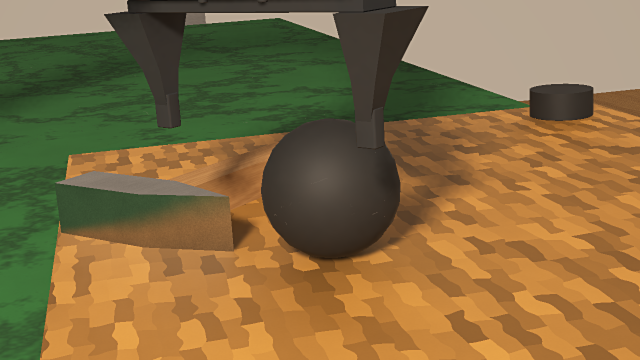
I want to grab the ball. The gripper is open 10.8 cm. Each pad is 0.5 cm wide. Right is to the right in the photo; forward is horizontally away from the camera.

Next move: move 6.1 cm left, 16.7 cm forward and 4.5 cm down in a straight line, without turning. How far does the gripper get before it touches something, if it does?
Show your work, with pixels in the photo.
Path of the gripper's tip: [261, 135] to [186, 158]
Height above the table: 6.9 cm to 2.4 cm
After 4.6 cm, a finger hits the ball at [330, 150].
Answer: About 4.6 cm
